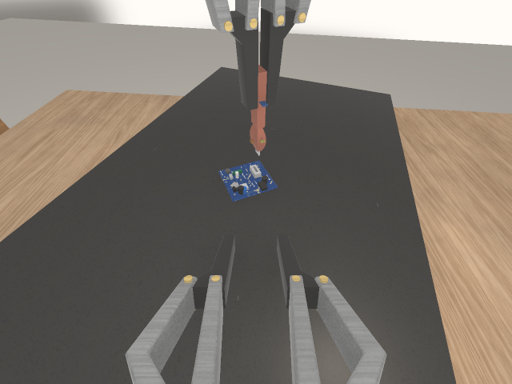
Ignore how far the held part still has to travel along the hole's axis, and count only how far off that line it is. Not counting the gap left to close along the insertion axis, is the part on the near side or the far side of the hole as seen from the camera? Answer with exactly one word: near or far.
near
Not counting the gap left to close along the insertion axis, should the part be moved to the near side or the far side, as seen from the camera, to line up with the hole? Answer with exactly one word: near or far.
far
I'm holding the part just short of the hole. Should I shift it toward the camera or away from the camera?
I should shift it away from the camera.
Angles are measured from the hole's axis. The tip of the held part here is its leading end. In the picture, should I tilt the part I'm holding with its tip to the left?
Yes
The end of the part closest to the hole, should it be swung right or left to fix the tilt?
It should be swung left.
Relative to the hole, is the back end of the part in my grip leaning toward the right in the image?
No
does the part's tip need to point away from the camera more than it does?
no
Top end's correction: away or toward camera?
away
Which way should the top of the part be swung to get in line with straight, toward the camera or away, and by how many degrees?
Away from the camera, 2°
